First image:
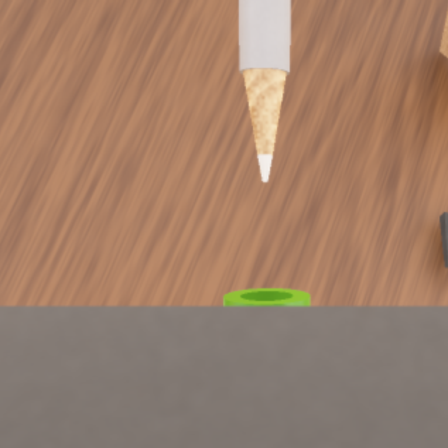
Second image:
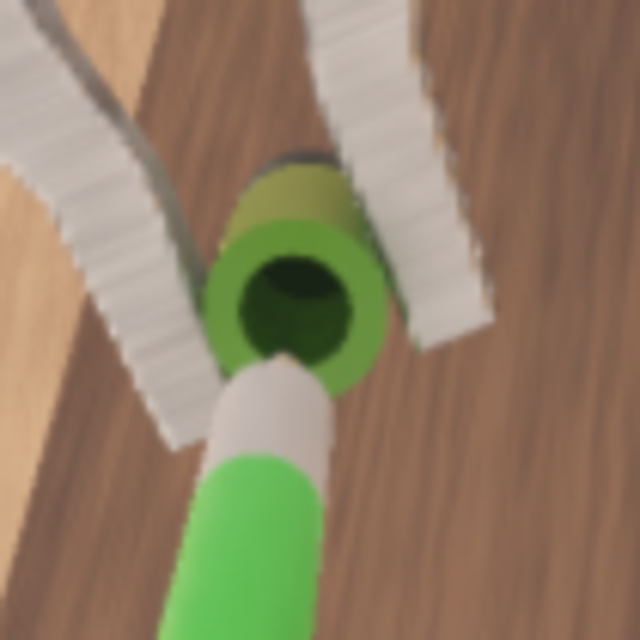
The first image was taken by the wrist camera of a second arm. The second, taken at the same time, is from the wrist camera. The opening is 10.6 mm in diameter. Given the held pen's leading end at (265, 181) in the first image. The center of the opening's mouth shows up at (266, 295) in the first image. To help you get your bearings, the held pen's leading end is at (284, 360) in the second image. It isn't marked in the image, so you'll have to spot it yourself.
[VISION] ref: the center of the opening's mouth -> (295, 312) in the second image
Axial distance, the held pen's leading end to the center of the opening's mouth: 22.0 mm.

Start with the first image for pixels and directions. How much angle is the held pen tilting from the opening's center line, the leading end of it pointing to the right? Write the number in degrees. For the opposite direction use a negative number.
-1.0
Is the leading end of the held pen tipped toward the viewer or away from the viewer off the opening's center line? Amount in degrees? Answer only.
toward, 1.7 degrees
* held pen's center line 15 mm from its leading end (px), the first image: (264, 97)
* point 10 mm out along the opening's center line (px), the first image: (265, 245)
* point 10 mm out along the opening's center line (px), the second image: (291, 333)
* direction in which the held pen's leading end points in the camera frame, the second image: [-0.01, -0.43, 0.90]
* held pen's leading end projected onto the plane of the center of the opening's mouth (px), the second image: (294, 312)
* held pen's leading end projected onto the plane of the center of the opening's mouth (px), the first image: (267, 295)
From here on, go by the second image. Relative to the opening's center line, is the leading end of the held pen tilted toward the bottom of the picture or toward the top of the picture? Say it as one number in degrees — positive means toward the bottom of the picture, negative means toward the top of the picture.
-2.0
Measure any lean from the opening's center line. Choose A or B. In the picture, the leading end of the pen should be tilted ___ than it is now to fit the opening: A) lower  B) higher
A
